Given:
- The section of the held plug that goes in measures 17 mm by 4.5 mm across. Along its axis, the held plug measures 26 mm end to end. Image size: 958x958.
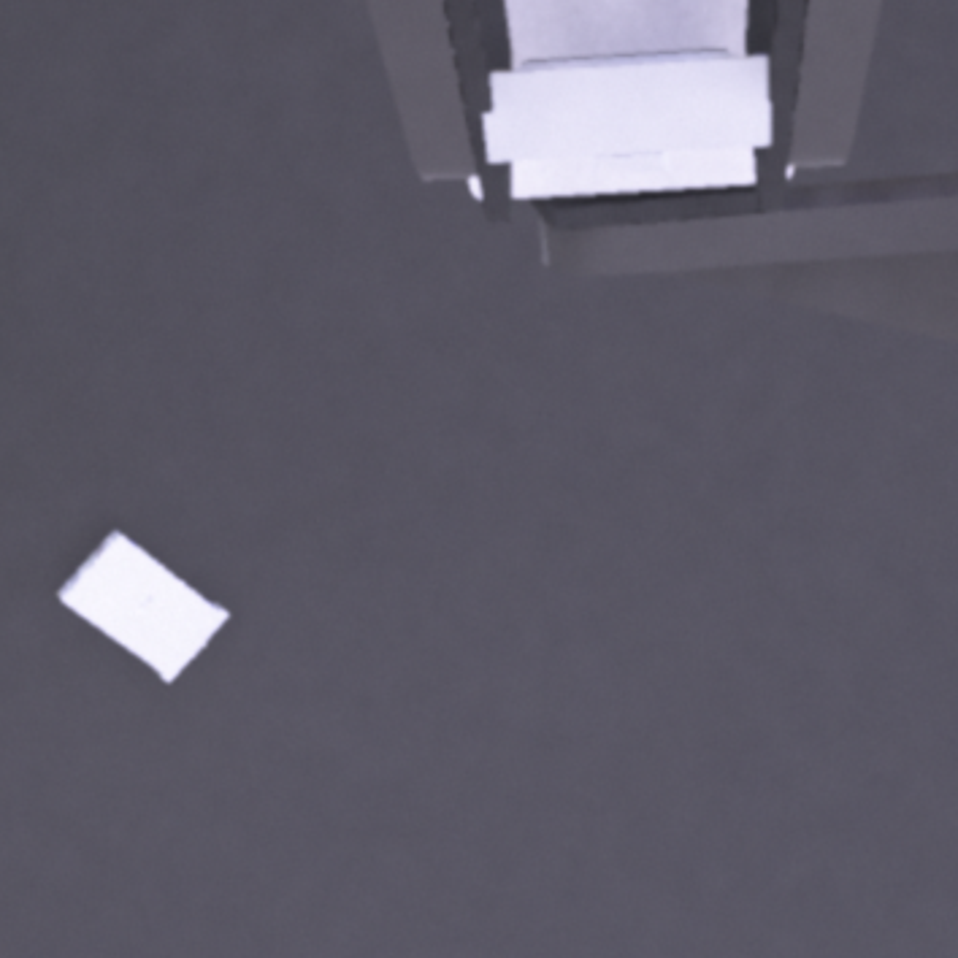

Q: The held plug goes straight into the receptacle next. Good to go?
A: Yes. It's lined up and straight, so push it straight in.

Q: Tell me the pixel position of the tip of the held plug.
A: (626, 88)

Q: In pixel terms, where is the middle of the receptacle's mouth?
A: (626, 87)

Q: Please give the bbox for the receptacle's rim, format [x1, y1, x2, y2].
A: [519, 47, 731, 127]

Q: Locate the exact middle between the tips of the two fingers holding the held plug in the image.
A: (631, 132)

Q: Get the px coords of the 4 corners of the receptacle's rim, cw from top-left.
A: (519, 60), (729, 47), (731, 114), (526, 127)

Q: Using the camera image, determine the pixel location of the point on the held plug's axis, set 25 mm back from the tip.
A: (626, 108)

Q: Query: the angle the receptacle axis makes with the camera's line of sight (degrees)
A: 2.7°

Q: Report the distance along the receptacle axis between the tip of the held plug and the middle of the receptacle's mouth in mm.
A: Hard to tell from nearly end-on: roughly 0 to 5 mm. A look from the side would settle it.

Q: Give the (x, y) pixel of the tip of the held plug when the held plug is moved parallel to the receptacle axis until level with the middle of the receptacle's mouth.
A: (626, 88)
